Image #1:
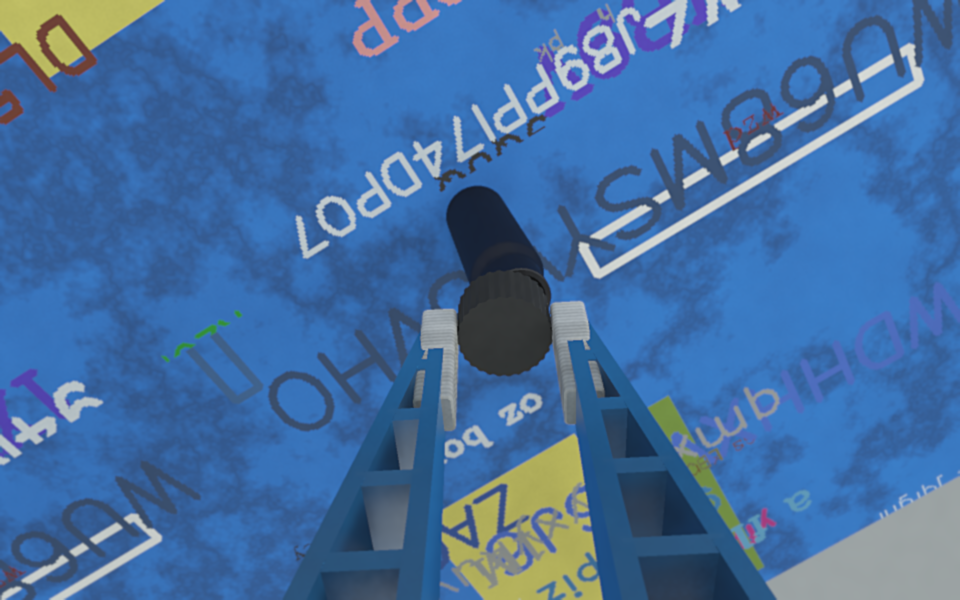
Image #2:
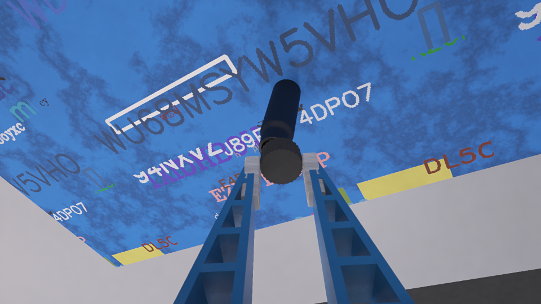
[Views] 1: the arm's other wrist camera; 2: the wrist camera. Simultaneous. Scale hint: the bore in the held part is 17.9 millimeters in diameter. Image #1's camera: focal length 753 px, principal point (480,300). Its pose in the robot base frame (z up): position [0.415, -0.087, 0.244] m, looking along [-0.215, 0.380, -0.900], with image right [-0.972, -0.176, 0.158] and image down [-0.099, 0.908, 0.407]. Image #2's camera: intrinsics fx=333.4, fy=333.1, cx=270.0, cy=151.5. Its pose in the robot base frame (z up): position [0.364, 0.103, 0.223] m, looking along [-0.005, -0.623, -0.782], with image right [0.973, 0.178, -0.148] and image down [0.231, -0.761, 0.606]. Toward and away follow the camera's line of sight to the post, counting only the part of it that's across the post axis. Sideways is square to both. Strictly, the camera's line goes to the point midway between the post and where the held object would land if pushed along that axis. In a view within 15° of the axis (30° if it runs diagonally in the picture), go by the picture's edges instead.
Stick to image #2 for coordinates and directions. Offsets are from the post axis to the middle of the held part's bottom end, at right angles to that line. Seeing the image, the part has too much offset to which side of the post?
The right
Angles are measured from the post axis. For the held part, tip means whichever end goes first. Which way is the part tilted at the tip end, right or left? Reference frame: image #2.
Left
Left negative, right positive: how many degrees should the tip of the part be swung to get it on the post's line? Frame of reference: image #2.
7.6°
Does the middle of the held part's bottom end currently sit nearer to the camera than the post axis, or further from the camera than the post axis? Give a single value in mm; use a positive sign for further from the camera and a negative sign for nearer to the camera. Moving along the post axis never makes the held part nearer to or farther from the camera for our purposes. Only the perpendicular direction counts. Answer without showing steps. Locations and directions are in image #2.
-1.0
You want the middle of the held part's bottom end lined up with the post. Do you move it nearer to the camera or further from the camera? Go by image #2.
further
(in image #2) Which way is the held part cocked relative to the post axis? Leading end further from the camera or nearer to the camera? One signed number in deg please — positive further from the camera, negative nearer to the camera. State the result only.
8.1
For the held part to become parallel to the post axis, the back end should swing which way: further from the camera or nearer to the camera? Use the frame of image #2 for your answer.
further
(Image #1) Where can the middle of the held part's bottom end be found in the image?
(503,309)
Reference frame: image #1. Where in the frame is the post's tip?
(518,300)
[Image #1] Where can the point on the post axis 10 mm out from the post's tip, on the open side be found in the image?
(527,316)
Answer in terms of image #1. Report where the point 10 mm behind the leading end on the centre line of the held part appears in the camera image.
(504,331)
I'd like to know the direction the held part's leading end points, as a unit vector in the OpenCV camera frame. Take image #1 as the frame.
[0.00, -0.52, 0.86]
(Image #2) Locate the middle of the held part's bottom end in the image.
(280,155)
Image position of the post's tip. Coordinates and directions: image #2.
(273,149)
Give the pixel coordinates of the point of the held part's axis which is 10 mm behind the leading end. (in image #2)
(281,164)
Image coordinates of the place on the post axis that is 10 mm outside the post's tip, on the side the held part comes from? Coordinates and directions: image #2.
(270,160)
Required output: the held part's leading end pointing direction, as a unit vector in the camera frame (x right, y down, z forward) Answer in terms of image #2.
[0.00, -0.52, 0.86]
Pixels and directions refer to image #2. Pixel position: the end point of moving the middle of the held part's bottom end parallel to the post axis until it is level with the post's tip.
(281,150)
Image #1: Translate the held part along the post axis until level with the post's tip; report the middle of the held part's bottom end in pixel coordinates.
(499,302)
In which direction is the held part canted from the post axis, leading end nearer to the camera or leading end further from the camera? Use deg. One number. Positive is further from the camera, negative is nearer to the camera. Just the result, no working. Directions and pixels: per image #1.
-2.7
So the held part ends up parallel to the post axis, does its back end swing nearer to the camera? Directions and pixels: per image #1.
yes
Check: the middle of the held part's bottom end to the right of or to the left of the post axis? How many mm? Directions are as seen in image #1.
4.7 mm left
